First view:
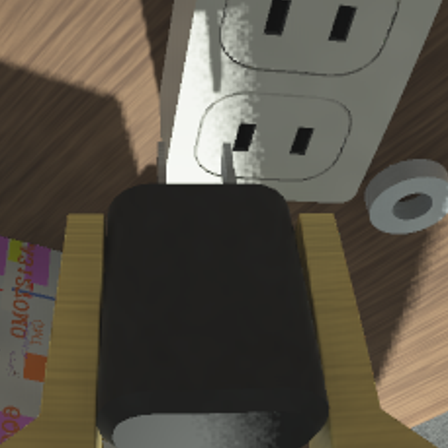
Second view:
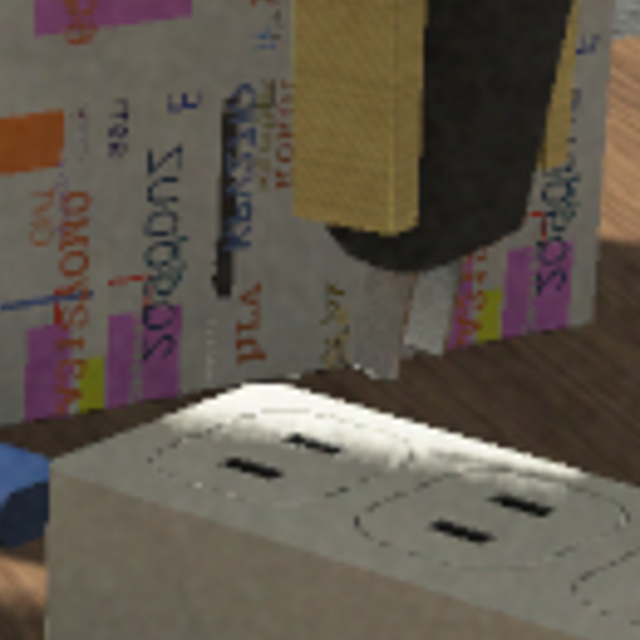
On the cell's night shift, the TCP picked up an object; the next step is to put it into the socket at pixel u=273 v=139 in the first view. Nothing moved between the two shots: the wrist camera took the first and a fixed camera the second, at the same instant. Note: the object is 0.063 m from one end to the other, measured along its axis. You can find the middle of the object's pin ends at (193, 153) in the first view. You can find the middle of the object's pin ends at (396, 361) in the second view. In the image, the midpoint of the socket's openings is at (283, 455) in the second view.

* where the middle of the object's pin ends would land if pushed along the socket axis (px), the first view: (190, 122)
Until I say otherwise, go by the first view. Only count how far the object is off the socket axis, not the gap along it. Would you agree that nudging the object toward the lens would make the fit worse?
Yes
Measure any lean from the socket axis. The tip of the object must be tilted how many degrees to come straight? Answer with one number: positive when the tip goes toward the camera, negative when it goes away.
+9°
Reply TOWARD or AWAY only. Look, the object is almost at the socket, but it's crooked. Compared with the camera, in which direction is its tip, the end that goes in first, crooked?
AWAY
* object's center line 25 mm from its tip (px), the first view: (200, 243)
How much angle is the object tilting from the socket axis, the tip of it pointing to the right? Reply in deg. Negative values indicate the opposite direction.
-1
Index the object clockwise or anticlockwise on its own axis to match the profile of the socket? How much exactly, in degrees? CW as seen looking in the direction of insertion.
clockwise, 6 degrees
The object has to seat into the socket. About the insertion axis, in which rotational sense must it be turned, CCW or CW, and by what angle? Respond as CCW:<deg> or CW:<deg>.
CW:6
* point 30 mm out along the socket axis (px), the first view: (294, 254)
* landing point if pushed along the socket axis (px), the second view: (393, 427)
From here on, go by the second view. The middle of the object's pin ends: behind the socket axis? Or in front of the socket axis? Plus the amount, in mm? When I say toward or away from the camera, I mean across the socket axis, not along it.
behind, 13 mm
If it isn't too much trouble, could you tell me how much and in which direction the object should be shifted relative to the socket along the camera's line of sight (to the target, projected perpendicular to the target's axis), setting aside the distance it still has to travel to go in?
13 mm toward the camera
